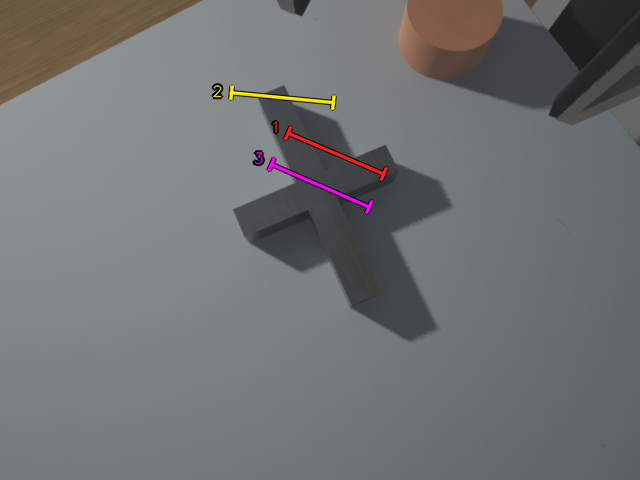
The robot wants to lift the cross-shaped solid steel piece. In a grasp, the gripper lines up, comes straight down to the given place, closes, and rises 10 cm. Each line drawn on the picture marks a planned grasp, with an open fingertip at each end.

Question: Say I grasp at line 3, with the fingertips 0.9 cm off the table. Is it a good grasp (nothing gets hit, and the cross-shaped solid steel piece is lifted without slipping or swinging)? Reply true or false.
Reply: true
